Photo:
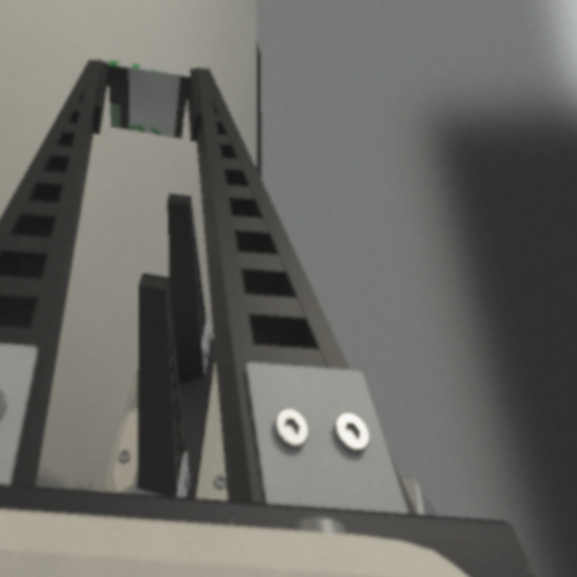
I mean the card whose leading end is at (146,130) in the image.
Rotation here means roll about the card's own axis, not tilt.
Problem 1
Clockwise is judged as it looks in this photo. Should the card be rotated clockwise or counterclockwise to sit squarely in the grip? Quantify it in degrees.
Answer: 7.8° counterclockwise
